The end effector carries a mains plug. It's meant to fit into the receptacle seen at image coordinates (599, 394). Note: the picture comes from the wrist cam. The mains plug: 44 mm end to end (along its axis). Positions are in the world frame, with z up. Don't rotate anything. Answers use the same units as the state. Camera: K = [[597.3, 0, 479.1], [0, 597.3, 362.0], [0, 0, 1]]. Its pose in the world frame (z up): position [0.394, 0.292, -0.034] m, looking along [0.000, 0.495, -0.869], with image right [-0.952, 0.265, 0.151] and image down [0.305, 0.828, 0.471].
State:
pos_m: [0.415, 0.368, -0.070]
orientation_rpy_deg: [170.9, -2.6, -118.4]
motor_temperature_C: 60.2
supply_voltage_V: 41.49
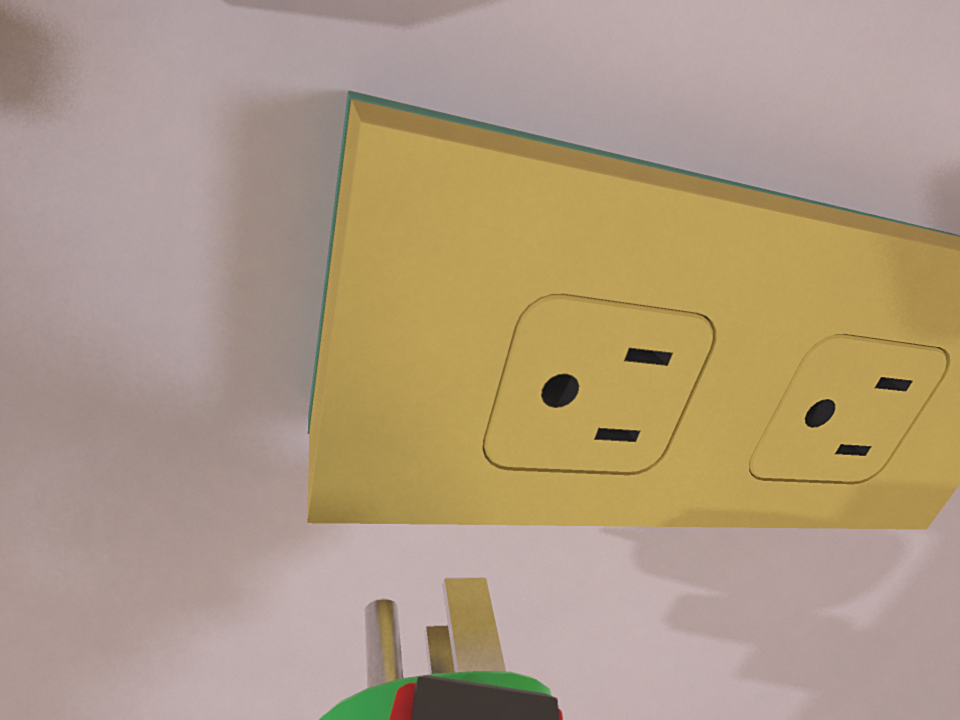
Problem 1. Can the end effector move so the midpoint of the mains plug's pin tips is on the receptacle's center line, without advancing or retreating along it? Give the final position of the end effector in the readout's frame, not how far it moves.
[0.381, 0.345, -0.071]
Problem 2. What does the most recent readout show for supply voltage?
41.49 V
